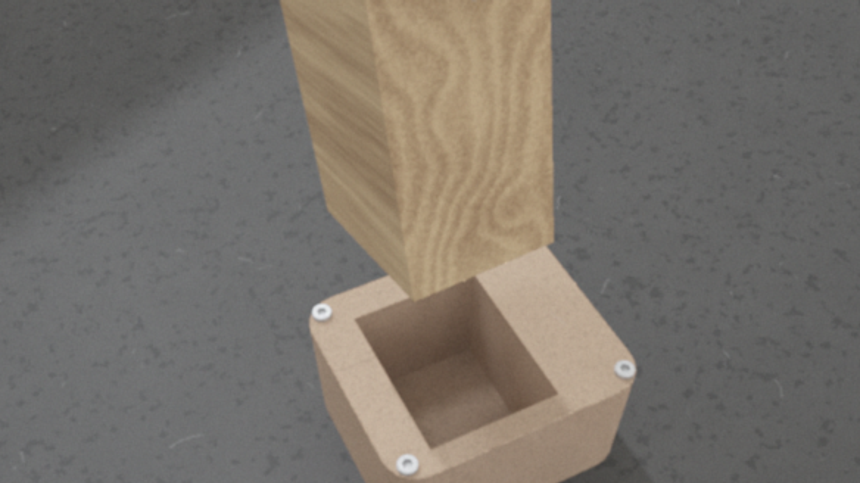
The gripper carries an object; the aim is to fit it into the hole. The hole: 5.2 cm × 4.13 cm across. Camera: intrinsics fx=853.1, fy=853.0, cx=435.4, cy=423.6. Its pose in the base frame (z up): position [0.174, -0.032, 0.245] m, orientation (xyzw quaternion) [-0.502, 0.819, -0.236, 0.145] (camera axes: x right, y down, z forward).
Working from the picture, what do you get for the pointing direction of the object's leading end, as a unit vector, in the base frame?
[-0.24, 0.00, -0.97]

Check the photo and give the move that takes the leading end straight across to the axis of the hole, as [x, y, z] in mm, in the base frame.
[-8.1, -1.9, 0.0]

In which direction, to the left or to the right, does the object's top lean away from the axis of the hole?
Left

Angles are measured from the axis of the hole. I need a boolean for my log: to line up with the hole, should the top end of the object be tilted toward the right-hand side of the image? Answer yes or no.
yes

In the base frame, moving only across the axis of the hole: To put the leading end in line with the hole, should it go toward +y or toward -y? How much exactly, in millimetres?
1.9 mm -y

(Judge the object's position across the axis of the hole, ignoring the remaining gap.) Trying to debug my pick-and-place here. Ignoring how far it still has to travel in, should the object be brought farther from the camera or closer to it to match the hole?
Closer

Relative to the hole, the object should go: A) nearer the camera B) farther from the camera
A

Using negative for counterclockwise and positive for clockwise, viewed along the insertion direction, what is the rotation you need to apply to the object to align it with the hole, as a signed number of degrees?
+3°

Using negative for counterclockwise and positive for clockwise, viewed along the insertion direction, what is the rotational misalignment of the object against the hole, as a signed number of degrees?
-3°

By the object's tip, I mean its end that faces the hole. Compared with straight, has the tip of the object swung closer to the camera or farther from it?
closer

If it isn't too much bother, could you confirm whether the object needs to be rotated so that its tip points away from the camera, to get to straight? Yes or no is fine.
Yes

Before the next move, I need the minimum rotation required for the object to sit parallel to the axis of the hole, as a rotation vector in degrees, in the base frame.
[0, -14, 0]

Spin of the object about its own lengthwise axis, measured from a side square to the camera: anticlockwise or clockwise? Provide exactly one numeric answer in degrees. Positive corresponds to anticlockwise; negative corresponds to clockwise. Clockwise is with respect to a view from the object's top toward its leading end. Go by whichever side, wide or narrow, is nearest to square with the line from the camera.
+25

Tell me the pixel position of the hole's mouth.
(453, 355)

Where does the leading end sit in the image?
(435, 226)

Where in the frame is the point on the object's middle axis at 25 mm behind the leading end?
(423, 134)

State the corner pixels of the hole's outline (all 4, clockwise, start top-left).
(353, 318), (473, 272), (559, 393), (430, 450)

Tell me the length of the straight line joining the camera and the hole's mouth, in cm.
25.3 cm

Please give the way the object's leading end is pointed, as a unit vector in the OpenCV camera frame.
[0.11, 0.70, 0.71]

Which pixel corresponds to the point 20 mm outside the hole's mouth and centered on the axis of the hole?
(454, 311)

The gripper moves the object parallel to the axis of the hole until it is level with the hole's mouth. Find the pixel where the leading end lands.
(435, 338)

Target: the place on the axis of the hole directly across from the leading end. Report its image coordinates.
(456, 244)
